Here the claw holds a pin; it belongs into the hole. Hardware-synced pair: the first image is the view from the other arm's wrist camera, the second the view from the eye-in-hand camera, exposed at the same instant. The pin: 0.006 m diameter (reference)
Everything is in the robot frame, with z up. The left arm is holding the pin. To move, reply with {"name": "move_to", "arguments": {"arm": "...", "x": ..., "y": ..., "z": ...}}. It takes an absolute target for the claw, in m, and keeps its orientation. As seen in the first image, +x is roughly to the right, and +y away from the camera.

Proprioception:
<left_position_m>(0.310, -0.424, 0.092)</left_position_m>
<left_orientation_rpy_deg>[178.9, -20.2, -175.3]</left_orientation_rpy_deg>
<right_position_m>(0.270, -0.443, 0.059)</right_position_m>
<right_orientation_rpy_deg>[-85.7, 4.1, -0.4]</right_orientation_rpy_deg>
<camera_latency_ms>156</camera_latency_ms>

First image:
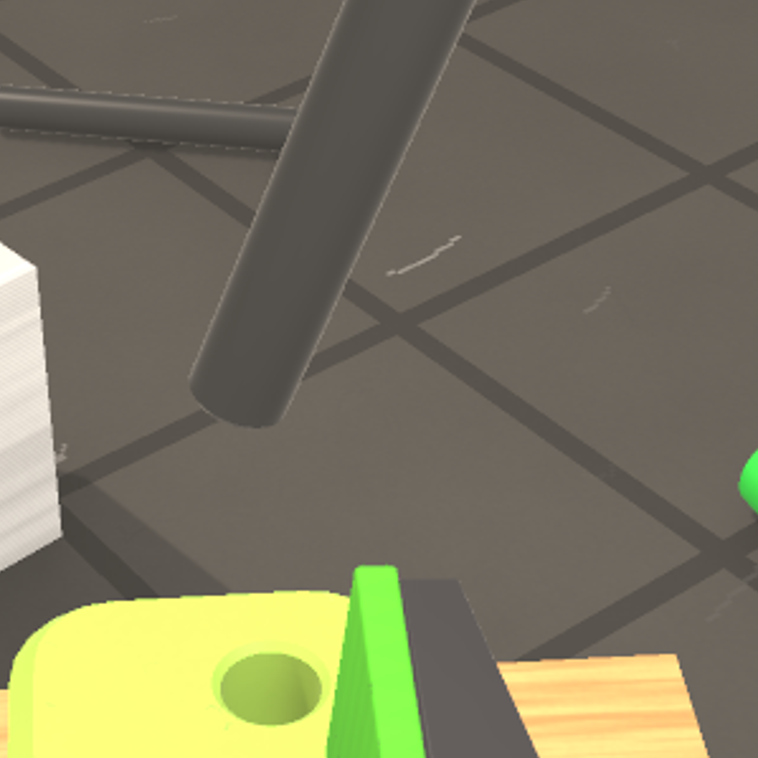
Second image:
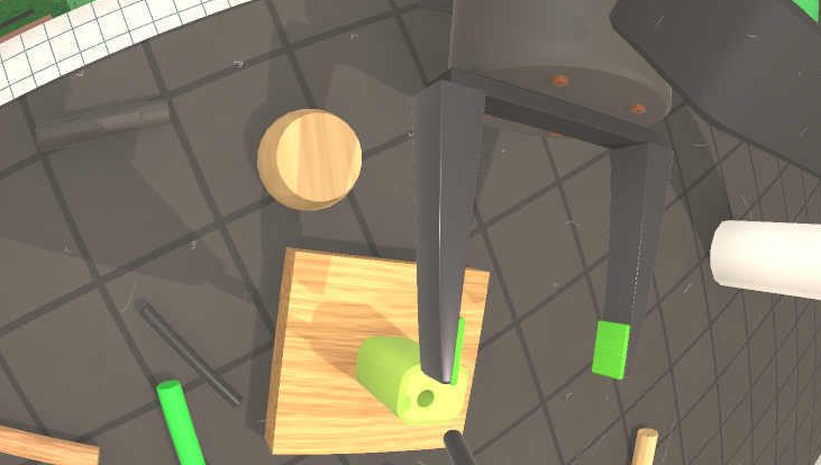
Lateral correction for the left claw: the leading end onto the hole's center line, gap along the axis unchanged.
{"name": "move_to", "arguments": {"arm": "left", "x": 0.312, "y": -0.431, "z": 0.092}}
